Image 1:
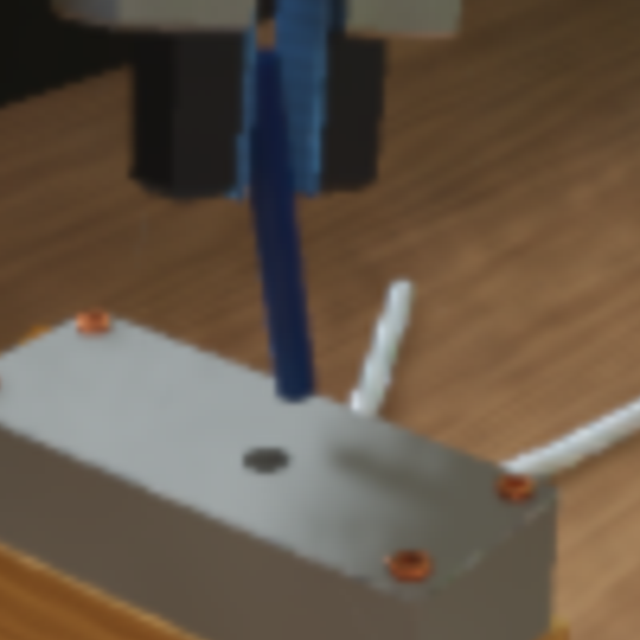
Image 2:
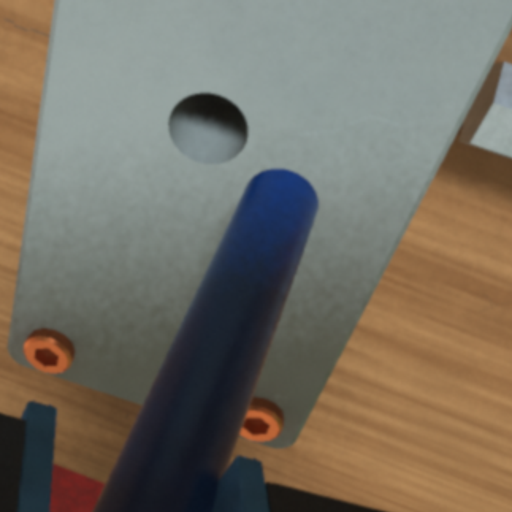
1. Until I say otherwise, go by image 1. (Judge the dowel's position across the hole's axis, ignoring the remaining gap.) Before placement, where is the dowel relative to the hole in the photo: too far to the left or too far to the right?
It's too far to the right.
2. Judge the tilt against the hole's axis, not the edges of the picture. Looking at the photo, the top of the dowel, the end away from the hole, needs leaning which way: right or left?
right
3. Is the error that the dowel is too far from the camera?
Yes
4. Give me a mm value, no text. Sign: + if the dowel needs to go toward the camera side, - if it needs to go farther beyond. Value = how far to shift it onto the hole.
6.3
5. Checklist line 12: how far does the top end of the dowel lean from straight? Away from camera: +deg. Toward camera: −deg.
-3°
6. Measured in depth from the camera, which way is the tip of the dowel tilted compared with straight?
Away from the camera
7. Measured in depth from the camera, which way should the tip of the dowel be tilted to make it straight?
Toward the camera
